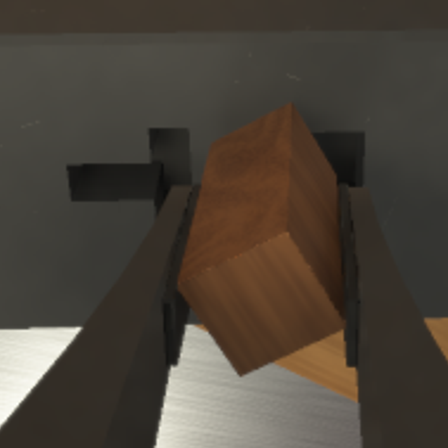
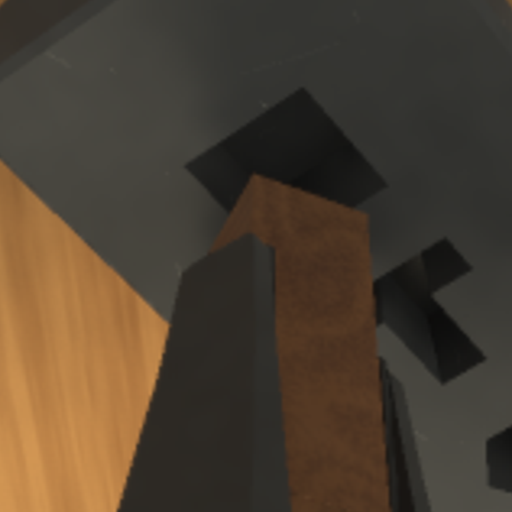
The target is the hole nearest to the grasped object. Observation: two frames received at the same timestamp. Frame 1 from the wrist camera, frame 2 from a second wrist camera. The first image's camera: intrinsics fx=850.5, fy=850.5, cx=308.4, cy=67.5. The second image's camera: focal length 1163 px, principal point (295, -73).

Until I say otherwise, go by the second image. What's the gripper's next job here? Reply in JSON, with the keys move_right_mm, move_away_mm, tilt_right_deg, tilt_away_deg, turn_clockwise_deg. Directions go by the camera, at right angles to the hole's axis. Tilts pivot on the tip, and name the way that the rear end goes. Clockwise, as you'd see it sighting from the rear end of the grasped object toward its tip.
{"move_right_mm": 0.9, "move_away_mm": -8.5, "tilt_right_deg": 3, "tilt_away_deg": -5, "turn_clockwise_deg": 29}

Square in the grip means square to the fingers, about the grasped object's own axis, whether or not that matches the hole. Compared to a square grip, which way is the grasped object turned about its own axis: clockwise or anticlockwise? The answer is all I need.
Anticlockwise
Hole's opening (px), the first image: (310, 178)
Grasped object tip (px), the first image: (274, 159)
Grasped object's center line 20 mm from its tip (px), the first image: (269, 214)
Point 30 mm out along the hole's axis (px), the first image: (319, 285)
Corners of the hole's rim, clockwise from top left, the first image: (256, 133), (365, 131), (361, 221), (258, 224)
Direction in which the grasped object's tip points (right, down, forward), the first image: [0.00, -0.33, 0.94]
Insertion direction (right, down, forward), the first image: [-0.05, -0.42, 0.90]
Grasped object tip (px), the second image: (285, 236)
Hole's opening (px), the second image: (287, 175)
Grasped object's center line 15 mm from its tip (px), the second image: (284, 323)
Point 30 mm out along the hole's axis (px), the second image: (300, 337)
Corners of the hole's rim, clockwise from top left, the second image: (183, 165), (303, 86), (389, 185), (272, 259)
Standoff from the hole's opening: 1.7 mm
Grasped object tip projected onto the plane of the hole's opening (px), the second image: (284, 228)
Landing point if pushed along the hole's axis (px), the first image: (274, 154)
